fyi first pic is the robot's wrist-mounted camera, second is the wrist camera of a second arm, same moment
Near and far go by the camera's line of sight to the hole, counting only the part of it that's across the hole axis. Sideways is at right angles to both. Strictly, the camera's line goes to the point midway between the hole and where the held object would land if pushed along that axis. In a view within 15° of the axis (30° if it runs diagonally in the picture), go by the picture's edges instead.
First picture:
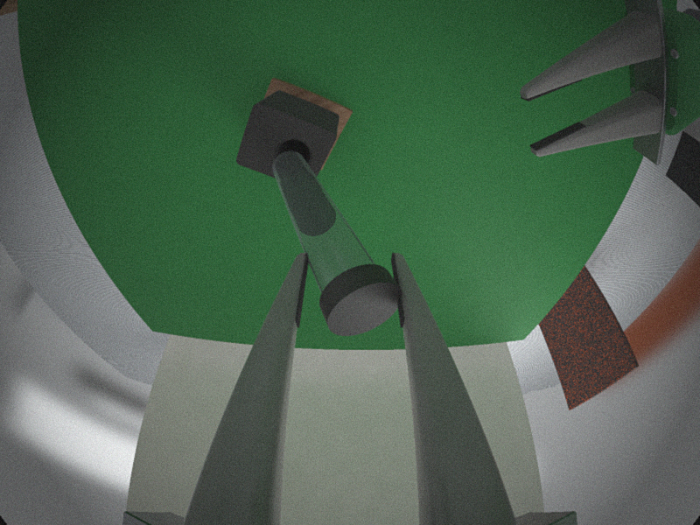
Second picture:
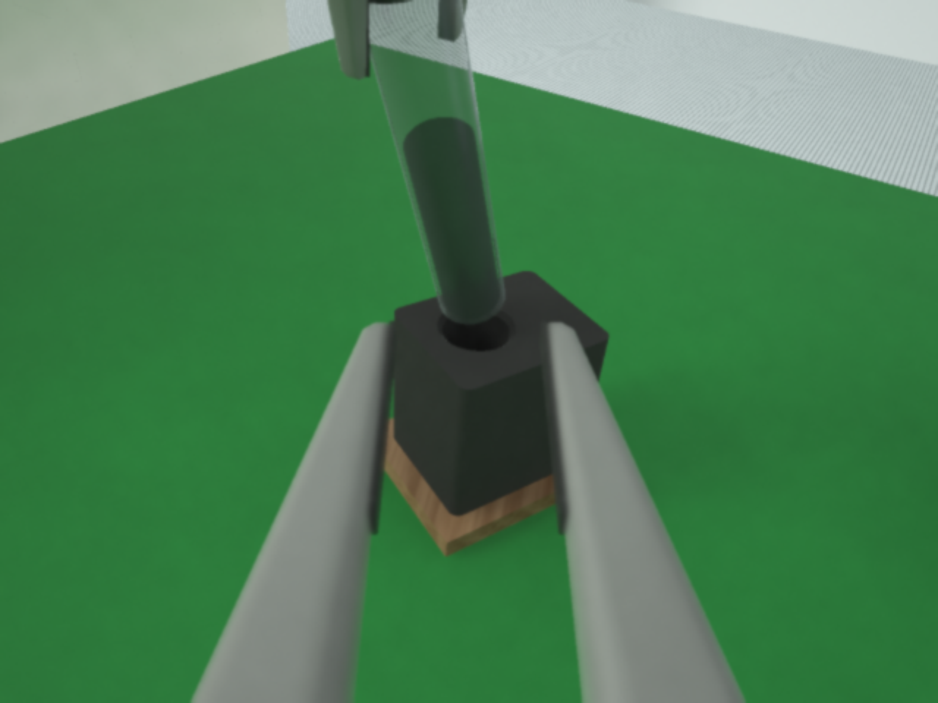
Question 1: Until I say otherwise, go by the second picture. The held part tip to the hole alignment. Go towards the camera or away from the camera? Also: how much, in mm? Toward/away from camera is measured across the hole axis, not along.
towards, 3.2 mm
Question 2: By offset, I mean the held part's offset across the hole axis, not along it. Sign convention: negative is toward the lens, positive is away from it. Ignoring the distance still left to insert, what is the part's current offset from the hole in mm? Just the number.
3.2
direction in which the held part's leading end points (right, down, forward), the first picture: [-0.37, -0.65, 0.66]
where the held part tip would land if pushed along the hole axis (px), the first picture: (291, 160)
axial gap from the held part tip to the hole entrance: 9.5 mm
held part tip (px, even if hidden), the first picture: (288, 166)
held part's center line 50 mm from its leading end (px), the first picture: (306, 199)
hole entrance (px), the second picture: (476, 326)
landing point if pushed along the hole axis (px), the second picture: (470, 320)
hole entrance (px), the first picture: (293, 156)
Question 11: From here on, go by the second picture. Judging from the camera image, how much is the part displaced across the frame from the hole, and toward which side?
2.4 mm toward the left
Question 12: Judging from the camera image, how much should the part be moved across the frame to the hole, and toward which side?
2.4 mm toward the right
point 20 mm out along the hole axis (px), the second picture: (480, 278)
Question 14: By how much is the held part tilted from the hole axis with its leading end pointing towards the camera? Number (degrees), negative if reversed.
-20
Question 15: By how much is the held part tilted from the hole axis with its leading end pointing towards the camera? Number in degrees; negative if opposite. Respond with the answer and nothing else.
-20
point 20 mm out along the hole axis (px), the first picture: (287, 167)
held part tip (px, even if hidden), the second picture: (472, 298)
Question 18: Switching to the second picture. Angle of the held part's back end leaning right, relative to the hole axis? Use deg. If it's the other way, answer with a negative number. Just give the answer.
-10
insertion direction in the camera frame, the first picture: [0.00, -0.70, 0.71]
